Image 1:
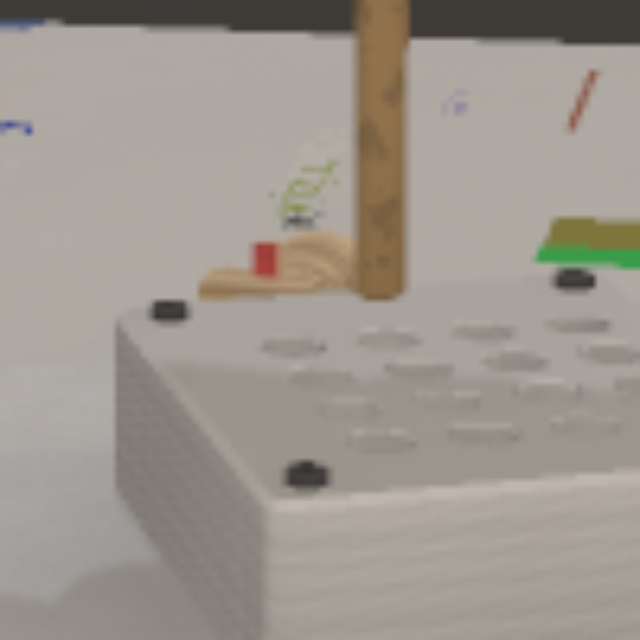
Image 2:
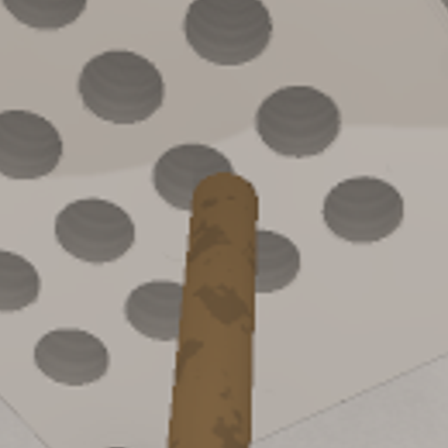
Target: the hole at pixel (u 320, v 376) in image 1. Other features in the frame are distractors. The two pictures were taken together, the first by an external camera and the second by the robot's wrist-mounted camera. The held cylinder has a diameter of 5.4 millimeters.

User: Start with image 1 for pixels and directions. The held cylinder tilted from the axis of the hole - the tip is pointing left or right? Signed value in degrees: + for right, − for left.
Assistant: 1
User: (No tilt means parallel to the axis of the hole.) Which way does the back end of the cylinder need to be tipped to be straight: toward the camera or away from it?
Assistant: The back end needs to be tipped away from the camera.
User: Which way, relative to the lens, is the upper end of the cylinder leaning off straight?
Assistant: Toward the lens
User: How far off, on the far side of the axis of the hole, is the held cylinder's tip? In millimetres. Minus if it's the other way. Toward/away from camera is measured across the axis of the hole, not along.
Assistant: -0.3
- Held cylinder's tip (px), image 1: (379, 293)
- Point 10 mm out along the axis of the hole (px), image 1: (322, 287)
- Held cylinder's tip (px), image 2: (225, 198)
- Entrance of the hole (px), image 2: (298, 124)
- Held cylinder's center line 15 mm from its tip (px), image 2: (218, 309)
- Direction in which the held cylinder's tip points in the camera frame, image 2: [0.02, -0.52, 0.85]
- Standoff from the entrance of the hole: 9.6 mm
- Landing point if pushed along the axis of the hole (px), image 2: (230, 136)
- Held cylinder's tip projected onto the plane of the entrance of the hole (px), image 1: (376, 378)
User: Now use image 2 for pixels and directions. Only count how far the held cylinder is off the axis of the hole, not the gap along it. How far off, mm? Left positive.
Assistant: 5.8 mm
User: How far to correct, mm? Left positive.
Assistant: -5.8 mm
